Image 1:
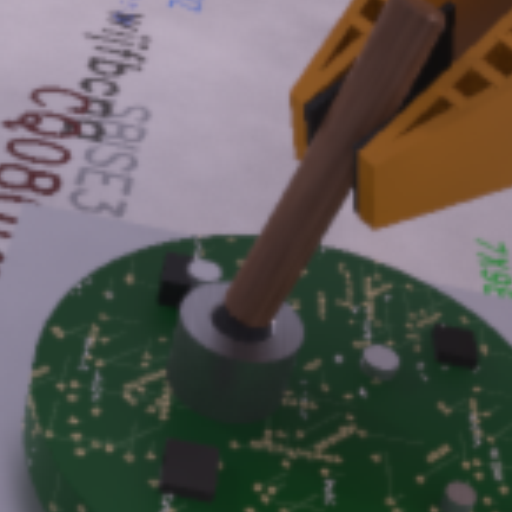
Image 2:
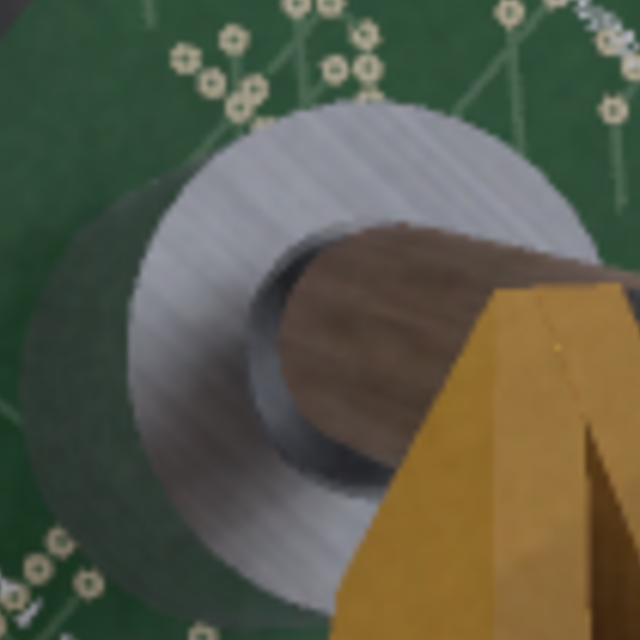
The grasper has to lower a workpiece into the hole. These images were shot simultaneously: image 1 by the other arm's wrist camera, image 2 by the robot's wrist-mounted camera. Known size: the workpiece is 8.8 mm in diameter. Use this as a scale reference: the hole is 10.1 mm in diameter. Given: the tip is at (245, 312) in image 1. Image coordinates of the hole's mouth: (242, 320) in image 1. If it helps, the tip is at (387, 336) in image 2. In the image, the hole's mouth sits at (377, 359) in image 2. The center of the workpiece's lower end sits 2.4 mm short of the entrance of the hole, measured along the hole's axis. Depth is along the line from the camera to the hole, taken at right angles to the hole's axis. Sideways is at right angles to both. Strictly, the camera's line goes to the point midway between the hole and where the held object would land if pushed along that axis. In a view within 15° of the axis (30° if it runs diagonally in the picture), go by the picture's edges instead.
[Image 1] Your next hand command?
Tilt the workpiece's tail end 14° to the left and 7° nearer to the camera, pivoting on its tip. Shift the workpiece 0.9 mm further from the camera. Then push it straight in.
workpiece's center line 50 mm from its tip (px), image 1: (402, 38)
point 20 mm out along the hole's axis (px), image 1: (271, 215)
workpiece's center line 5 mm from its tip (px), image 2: (433, 352)
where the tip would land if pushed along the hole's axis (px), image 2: (359, 344)
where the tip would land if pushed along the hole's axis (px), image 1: (242, 324)

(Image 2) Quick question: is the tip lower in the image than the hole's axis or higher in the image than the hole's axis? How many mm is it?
higher, 0.7 mm
